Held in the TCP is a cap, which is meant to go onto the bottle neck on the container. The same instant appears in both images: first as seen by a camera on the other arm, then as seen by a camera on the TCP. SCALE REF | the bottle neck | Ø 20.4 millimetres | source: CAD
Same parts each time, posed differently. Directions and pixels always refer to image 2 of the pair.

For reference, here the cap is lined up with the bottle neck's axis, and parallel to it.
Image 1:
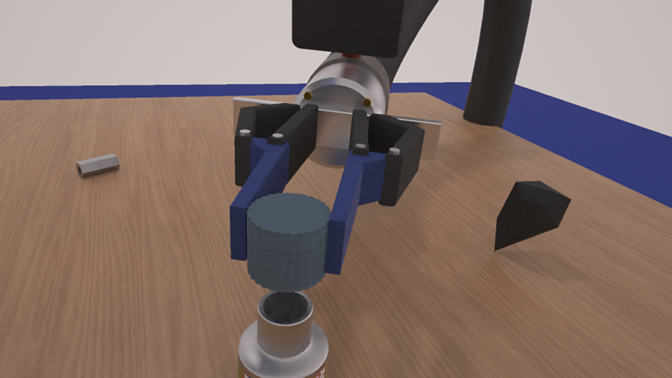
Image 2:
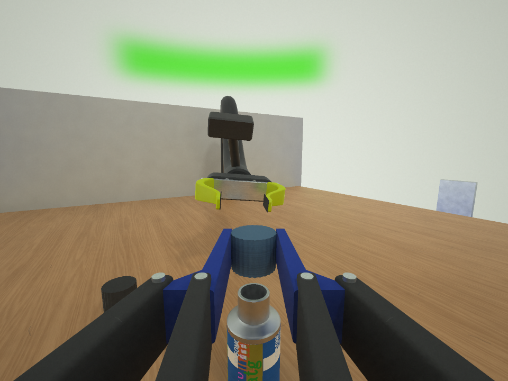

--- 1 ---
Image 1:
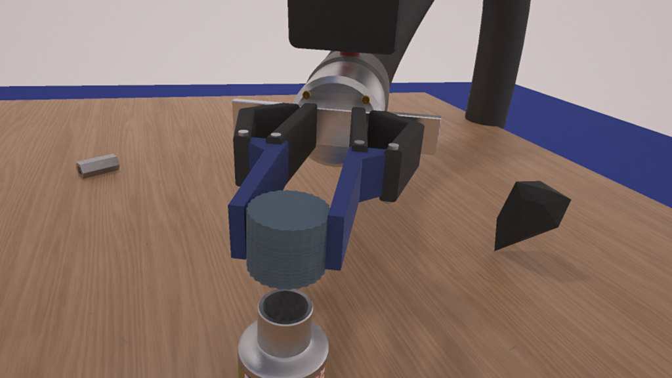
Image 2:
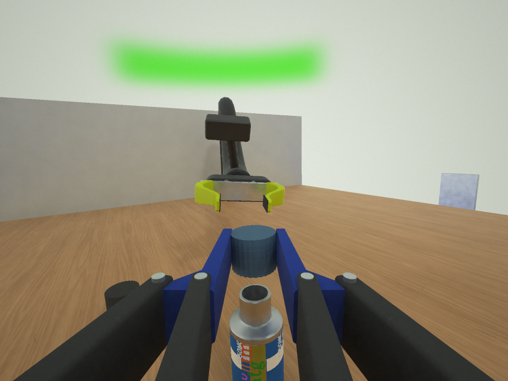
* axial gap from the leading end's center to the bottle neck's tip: 18.2 mm
